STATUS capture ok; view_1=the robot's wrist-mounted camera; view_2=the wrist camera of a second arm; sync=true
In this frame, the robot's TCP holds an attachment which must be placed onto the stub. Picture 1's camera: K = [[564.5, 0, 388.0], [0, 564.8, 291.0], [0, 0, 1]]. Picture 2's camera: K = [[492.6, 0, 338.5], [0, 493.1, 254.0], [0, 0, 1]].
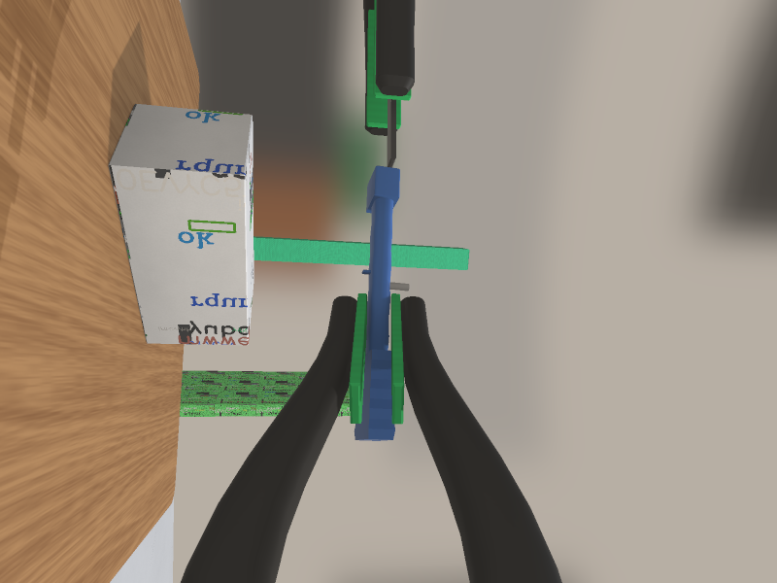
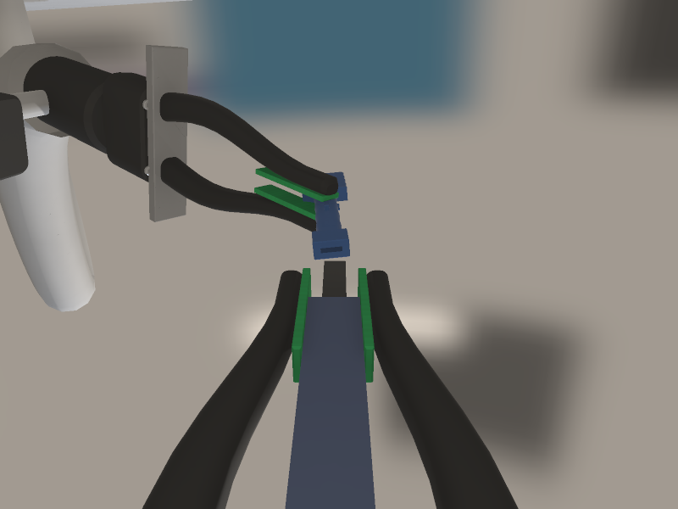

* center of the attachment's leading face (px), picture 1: [383, 176]
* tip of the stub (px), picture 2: [334, 262]
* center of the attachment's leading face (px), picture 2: [331, 249]
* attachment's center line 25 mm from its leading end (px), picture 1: [380, 261]
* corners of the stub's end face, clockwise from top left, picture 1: [390, 158], [396, 159], [392, 169], [387, 169]
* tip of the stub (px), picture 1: [391, 164]
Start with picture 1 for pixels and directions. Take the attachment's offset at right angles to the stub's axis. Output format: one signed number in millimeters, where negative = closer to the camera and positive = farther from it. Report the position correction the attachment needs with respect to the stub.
2
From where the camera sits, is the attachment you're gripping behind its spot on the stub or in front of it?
In front
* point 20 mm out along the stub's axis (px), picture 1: [391, 231]
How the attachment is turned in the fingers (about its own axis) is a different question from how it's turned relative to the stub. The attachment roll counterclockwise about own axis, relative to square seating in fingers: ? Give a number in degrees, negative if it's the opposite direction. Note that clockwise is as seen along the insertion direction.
-12.6
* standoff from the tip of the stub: 5 mm
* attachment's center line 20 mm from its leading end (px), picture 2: [328, 225]
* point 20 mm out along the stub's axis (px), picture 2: [335, 238]
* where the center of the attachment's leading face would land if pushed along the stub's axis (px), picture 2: [331, 255]
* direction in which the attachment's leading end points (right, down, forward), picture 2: [0.07, 0.47, -0.88]
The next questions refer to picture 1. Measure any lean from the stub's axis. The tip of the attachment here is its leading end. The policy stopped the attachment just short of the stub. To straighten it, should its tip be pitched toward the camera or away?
Its tip should be pitched toward the camera.
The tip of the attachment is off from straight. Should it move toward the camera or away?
toward
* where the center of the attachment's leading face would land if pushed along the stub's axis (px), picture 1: [383, 161]
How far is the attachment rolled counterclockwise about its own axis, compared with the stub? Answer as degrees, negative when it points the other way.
-4.2
